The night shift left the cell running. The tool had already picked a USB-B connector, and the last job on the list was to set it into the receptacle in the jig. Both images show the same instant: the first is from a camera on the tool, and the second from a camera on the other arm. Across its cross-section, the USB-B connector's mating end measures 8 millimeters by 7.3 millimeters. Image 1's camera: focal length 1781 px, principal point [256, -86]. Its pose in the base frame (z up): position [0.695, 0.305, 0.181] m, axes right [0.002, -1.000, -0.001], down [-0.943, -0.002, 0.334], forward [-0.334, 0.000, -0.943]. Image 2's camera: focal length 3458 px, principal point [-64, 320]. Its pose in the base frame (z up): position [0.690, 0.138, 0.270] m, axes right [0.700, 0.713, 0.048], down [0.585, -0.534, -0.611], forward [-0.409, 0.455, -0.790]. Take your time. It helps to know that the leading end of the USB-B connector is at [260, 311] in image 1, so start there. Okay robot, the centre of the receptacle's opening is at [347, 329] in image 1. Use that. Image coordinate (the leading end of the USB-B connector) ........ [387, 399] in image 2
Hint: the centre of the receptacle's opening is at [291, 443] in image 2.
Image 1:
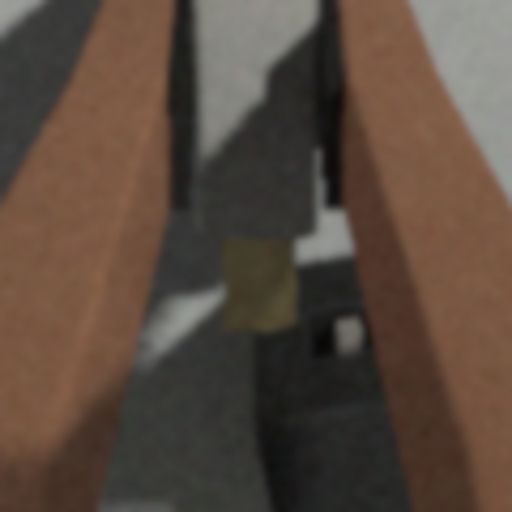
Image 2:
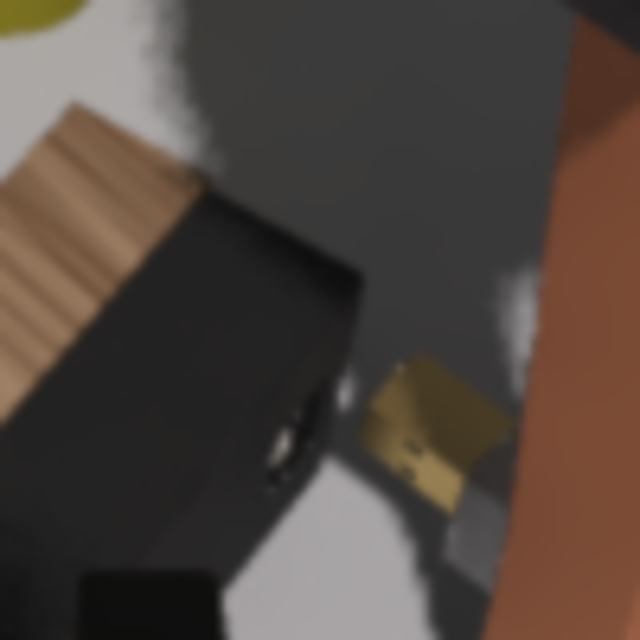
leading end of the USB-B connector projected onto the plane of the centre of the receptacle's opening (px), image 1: [269, 351]
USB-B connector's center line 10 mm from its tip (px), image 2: [474, 465]

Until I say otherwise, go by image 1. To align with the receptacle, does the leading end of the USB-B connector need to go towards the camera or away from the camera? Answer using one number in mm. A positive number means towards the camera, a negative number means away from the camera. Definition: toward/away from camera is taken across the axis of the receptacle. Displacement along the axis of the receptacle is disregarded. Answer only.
-1
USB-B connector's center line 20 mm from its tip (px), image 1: [257, 135]

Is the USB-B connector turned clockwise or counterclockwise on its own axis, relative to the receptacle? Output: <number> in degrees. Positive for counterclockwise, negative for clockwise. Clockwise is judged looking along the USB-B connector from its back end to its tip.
0

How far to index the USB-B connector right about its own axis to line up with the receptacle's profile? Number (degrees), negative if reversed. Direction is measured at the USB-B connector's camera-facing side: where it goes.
0

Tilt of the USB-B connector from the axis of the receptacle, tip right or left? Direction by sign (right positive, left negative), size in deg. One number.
-9
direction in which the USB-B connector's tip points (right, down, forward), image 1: [0.02, 0.94, 0.33]
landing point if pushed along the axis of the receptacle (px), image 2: [341, 373]
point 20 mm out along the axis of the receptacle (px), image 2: [486, 555]
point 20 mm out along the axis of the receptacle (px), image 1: [314, 159]

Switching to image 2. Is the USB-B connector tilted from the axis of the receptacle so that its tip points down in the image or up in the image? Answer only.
up
